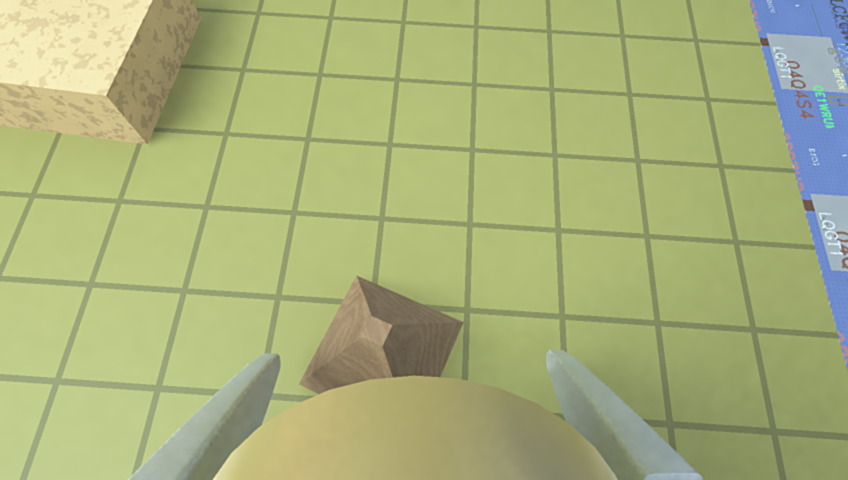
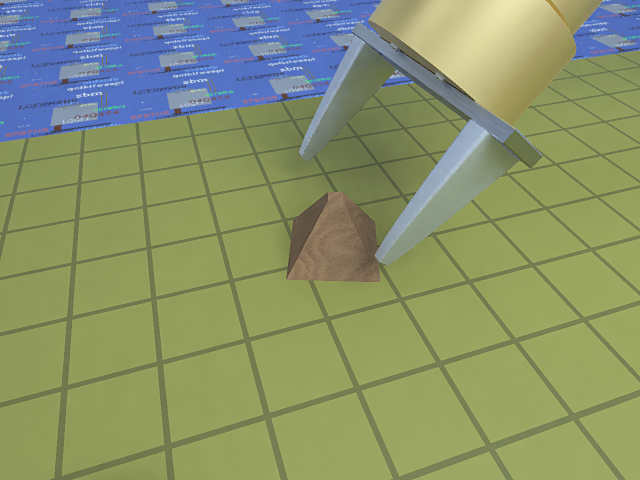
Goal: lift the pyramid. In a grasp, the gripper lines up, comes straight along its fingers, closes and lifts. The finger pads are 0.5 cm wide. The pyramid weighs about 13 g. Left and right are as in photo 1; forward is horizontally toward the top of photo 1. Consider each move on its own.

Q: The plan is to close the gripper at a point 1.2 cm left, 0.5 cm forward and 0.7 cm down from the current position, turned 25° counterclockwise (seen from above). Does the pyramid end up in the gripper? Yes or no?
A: No

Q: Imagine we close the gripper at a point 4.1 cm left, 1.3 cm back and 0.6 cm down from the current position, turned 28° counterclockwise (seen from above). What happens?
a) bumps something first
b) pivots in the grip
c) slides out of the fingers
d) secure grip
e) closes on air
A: a
